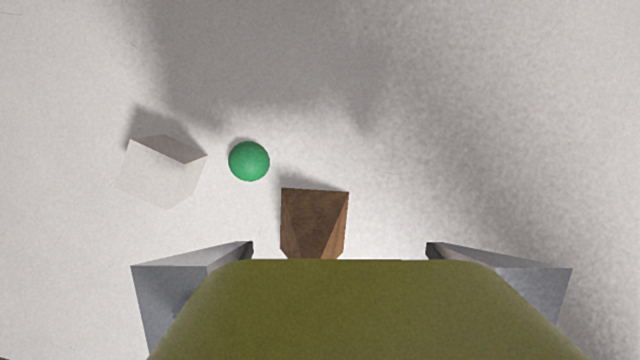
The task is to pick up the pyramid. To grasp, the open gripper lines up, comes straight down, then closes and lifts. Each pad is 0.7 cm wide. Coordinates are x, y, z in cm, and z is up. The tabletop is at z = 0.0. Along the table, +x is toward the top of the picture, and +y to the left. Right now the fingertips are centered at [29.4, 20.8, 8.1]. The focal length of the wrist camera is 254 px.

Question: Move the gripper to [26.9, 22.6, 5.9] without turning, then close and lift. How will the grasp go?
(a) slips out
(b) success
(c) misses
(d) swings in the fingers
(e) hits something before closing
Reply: b
